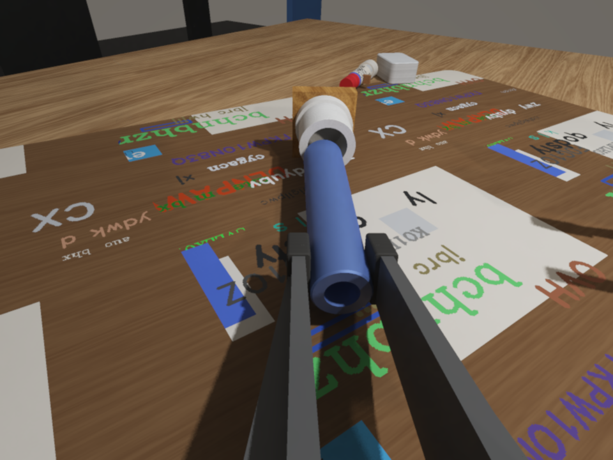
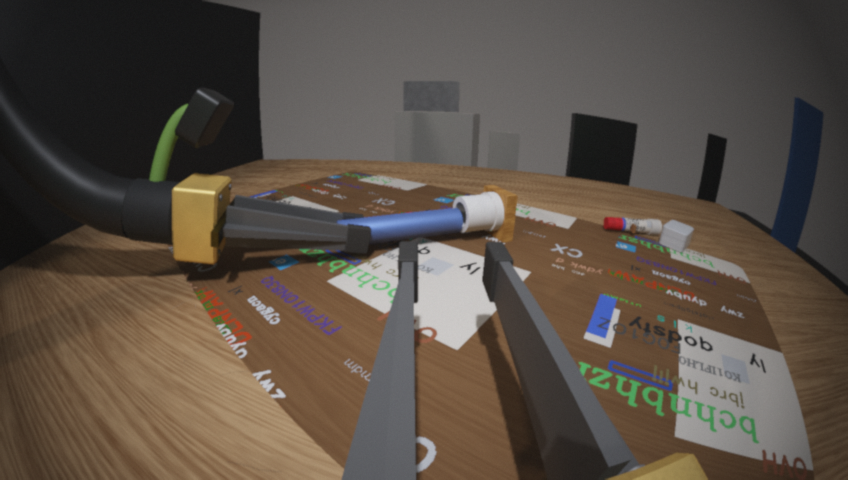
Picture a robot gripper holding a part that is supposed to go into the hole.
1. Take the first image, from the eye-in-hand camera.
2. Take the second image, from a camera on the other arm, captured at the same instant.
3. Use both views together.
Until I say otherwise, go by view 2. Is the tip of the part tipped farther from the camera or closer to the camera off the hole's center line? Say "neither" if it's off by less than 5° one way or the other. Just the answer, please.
neither

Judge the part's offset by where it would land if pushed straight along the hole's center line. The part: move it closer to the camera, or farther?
Closer

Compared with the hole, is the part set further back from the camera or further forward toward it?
Further back
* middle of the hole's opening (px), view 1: (327, 146)
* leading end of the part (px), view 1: (322, 157)
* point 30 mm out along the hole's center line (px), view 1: (331, 171)
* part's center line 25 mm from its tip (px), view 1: (325, 179)
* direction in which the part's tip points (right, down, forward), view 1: [-0.03, -0.61, 0.80]
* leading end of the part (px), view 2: (457, 220)
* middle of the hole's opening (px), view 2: (460, 214)
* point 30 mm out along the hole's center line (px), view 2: (429, 217)
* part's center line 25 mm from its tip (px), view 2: (431, 223)
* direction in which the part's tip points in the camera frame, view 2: [0.93, -0.13, 0.33]
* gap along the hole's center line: 1.6 mm
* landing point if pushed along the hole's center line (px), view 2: (458, 220)
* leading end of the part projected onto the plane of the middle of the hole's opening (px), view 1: (322, 156)
